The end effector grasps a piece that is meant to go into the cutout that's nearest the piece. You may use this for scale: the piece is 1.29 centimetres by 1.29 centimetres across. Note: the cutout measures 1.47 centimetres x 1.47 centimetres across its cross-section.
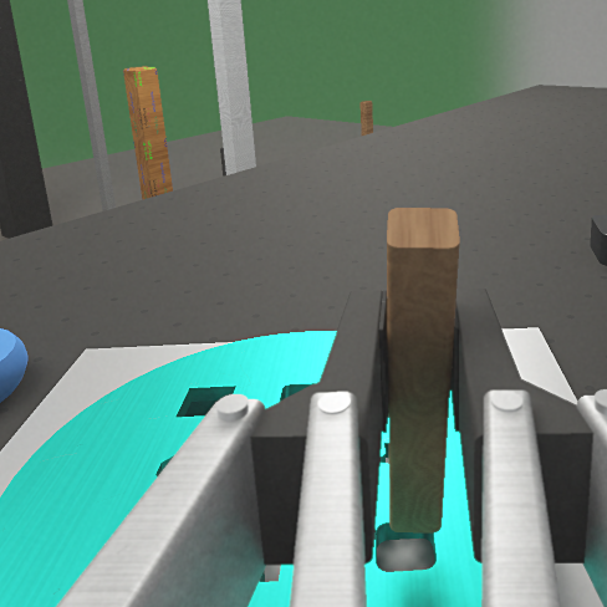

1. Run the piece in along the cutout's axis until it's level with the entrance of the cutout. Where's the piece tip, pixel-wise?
(416, 538)

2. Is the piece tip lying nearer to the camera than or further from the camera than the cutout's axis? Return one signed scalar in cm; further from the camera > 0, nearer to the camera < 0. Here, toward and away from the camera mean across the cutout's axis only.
0.2

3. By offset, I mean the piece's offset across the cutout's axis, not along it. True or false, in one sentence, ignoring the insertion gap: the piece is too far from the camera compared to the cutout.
True, it is too far from the camera.

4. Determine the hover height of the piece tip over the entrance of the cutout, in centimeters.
1.0

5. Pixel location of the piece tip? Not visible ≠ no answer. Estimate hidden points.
(415, 507)

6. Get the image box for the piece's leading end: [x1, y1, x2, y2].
[389, 483, 442, 533]

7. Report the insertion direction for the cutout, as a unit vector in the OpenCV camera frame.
[0.02, 0.96, 0.28]

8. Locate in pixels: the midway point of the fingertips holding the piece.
(419, 337)

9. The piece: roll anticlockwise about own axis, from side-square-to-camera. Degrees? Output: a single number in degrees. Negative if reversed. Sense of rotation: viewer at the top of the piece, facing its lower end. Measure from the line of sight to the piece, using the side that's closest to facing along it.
2

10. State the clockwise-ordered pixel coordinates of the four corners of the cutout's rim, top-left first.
(375, 523), (431, 520), (437, 568), (376, 572)

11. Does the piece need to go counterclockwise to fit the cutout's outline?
Yes

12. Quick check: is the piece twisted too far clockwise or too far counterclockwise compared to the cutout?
clockwise

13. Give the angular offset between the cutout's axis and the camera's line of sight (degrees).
44

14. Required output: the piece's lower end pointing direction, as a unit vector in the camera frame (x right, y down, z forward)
[0.00, 0.86, 0.51]

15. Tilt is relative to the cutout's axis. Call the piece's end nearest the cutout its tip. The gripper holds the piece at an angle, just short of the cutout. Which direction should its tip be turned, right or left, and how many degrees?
Right, 2 degrees

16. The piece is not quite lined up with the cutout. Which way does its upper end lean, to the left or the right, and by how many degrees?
To the right, 2°

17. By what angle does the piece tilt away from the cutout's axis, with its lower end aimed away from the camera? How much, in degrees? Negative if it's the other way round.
14

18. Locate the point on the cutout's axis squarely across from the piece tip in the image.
(404, 513)

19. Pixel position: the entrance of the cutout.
(405, 545)
